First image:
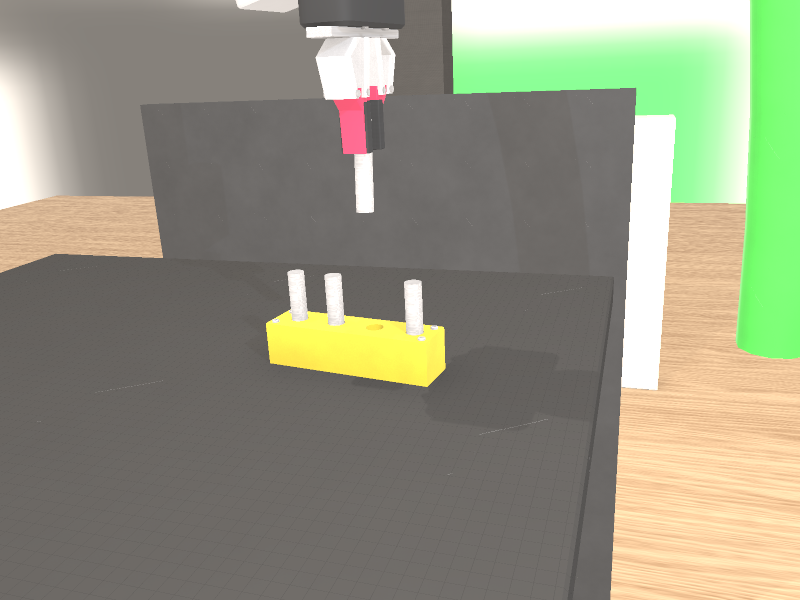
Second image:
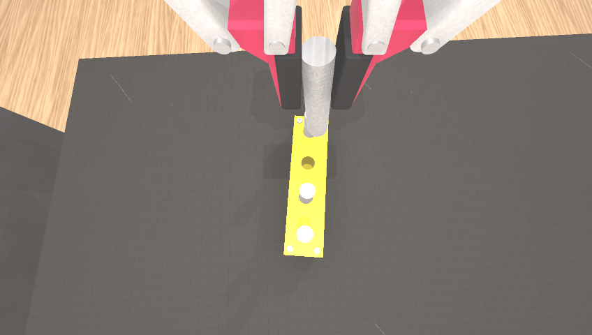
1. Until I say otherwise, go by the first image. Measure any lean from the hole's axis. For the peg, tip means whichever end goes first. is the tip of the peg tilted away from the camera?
no
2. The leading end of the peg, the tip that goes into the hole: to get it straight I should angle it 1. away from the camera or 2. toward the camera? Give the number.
1
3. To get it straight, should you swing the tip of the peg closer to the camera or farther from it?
farther
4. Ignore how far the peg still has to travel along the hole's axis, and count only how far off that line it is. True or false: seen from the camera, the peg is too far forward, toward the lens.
True
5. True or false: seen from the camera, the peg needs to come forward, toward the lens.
False
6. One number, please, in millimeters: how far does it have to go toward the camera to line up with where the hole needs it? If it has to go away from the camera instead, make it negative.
-2 mm
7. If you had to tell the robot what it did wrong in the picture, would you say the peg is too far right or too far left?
I'd say it's too far left.
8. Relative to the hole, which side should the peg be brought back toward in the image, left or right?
Right
